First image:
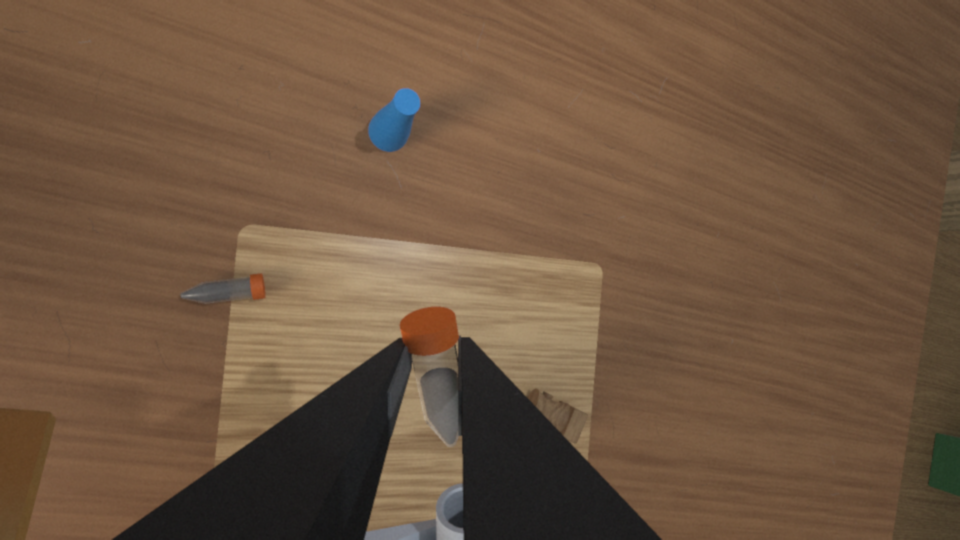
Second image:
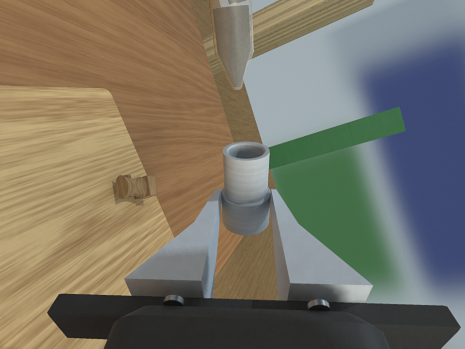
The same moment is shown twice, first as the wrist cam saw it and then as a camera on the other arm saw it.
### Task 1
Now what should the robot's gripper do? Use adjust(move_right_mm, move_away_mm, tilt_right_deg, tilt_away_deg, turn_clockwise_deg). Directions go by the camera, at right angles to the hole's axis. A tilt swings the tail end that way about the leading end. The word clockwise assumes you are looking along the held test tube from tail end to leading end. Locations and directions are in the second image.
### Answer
adjust(3.4, 3.5, 4, 7, 0)
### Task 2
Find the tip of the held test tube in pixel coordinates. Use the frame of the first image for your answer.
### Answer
(451, 443)
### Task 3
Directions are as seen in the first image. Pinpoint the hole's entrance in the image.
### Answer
(465, 506)
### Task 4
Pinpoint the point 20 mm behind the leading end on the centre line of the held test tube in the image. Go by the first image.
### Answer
(441, 390)
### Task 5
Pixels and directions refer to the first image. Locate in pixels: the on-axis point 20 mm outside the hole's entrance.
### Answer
(466, 459)
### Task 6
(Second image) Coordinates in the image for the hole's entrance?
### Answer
(246, 150)
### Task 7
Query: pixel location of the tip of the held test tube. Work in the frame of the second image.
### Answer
(237, 88)
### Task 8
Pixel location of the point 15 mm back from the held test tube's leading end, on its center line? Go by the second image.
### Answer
(233, 41)
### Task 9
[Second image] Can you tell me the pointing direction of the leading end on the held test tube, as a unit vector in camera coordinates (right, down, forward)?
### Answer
[0.09, 0.80, 0.59]
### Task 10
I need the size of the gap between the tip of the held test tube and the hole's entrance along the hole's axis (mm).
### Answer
25.5
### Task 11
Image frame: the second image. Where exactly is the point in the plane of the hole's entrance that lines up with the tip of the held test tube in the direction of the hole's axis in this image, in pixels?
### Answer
(237, 153)
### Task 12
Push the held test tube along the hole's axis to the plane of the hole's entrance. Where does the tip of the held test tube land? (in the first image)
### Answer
(451, 503)
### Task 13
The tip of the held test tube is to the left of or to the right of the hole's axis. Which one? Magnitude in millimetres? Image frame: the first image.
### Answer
4.7 mm left
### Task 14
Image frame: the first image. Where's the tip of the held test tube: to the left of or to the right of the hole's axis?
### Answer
left
